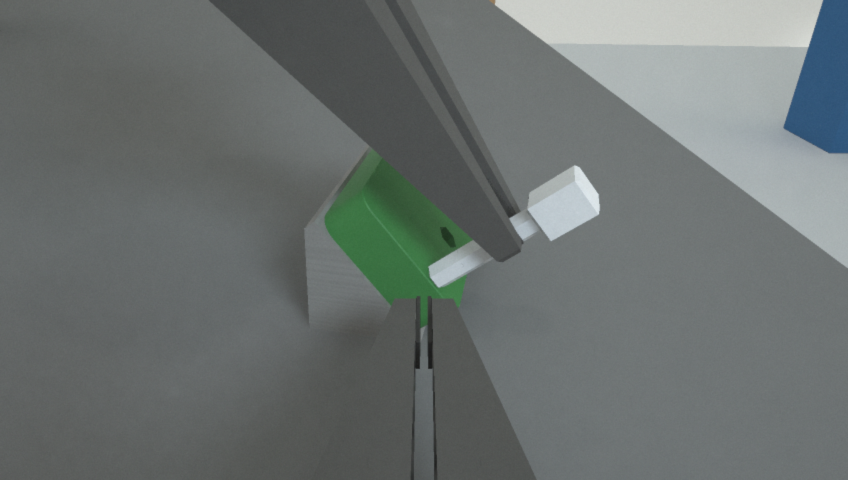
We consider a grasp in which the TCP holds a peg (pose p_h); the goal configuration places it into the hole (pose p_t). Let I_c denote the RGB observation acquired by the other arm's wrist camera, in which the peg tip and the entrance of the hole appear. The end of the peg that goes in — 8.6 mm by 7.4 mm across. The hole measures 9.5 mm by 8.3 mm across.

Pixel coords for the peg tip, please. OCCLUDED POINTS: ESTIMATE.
x=435, y=277
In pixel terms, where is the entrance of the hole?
x=448, y=237
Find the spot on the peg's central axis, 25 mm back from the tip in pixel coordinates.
x=499, y=239
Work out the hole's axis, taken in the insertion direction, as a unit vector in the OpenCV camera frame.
[-0.77, 0.48, 0.41]
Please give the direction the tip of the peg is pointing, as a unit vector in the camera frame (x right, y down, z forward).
[-0.77, 0.48, 0.42]
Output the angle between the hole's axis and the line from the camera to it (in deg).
68°
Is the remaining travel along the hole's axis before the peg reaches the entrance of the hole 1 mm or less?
yes
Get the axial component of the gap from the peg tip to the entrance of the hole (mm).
0.2 mm
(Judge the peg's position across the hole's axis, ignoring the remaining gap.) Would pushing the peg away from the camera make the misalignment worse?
No
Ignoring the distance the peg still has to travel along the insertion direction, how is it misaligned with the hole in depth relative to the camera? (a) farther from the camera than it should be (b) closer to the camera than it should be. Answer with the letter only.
b
